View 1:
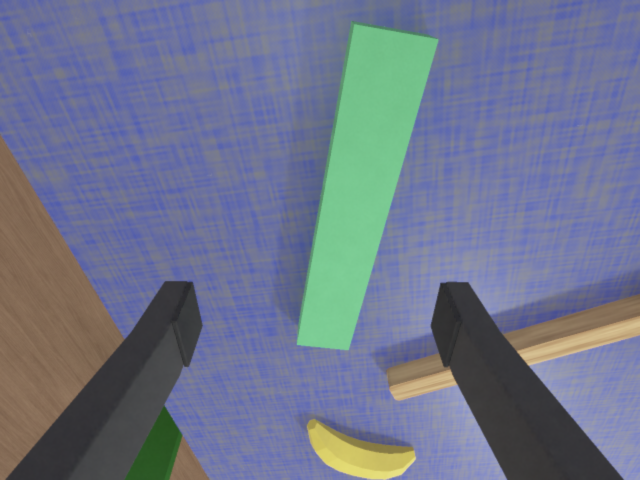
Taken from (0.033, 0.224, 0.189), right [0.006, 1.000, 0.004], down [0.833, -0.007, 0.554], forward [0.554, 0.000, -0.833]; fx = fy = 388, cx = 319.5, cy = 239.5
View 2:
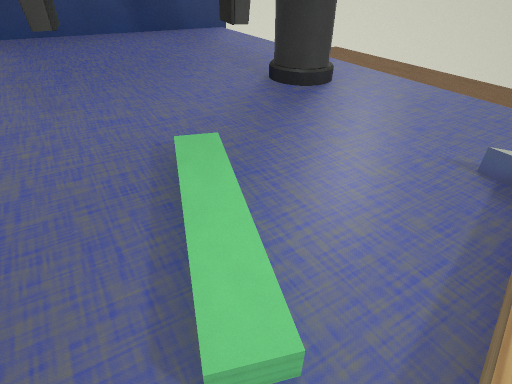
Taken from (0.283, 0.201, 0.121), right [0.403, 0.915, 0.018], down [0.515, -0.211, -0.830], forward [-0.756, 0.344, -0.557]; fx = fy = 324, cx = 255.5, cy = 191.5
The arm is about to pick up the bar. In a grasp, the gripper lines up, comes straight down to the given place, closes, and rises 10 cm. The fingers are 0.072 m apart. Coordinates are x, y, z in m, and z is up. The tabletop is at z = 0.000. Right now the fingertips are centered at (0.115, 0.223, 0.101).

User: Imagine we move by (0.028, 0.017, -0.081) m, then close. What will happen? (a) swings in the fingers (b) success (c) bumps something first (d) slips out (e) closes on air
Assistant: e

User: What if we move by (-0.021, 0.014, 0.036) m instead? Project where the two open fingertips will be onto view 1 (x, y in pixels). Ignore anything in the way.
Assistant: (200, 352) and (567, 352)

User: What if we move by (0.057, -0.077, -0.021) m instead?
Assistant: (54, 368) and (222, 369)

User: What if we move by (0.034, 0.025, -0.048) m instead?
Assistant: (294, 285) and (452, 286)

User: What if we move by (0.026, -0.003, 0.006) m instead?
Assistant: (199, 375) and (419, 376)

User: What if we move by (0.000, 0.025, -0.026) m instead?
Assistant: (286, 254) and (486, 254)

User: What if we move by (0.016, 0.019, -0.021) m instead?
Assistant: (272, 296) and (464, 297)

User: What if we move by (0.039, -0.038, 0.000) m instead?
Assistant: (113, 385) and (313, 385)

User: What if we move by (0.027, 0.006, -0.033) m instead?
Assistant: (246, 295) and (419, 296)
